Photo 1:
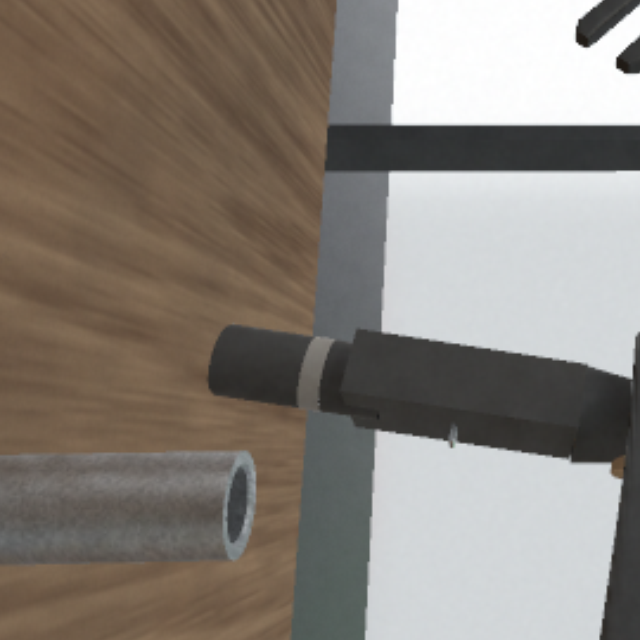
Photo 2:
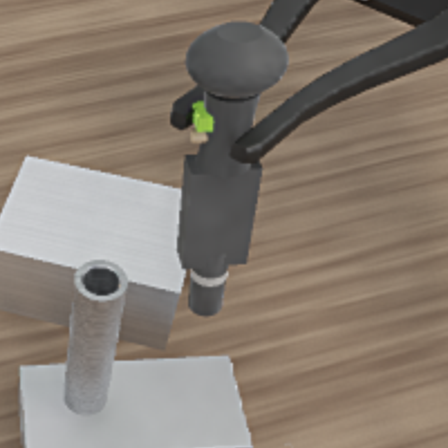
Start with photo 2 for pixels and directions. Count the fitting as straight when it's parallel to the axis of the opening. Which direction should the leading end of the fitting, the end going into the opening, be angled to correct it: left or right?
left
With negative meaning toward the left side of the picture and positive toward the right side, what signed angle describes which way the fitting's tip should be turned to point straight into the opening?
-6°
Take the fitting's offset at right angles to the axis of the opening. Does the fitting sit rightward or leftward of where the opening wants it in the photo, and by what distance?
Rightward, 22 mm
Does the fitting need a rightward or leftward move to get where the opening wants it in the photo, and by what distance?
Leftward, 22 mm
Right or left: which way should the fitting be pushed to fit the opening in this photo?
It should be pushed to the left.
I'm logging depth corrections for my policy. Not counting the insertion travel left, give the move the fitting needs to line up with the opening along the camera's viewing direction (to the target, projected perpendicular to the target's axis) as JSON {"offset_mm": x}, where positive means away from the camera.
{"offset_mm": 3}
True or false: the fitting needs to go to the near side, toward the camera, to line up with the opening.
False
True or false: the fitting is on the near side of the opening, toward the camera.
True
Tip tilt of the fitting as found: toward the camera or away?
As found, the tip is tilted 7° toward the camera.
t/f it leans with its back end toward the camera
false
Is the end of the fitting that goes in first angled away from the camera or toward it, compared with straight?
toward
